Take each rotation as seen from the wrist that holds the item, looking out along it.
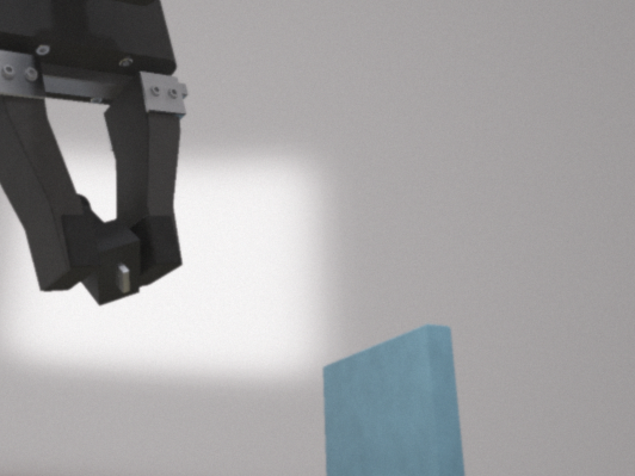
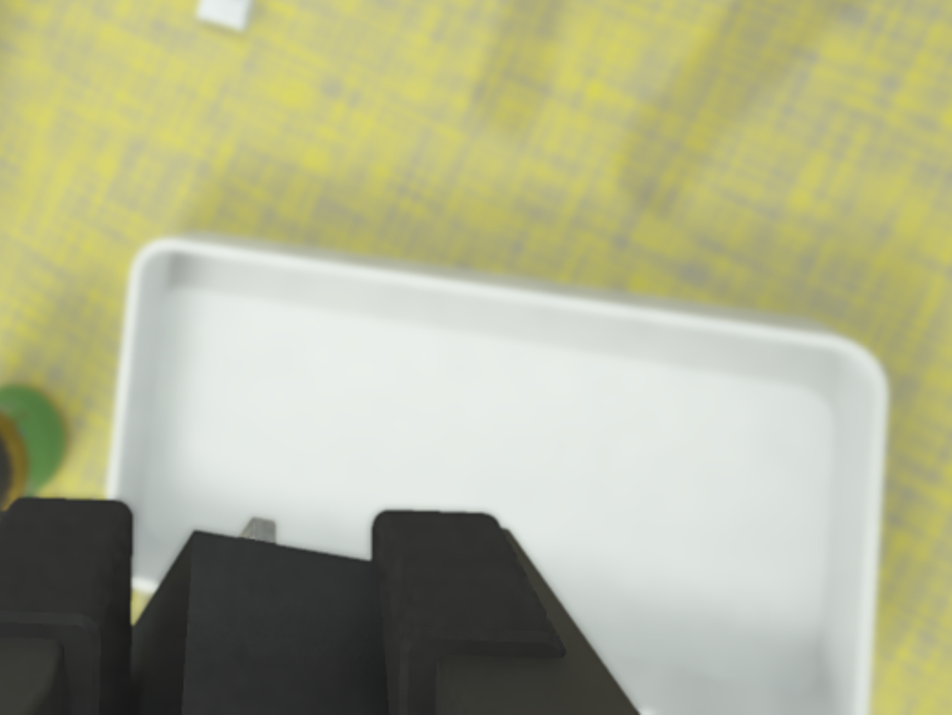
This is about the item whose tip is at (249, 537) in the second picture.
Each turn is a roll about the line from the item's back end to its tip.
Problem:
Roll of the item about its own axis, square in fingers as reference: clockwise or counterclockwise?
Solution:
Clockwise
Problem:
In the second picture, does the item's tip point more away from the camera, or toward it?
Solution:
Away
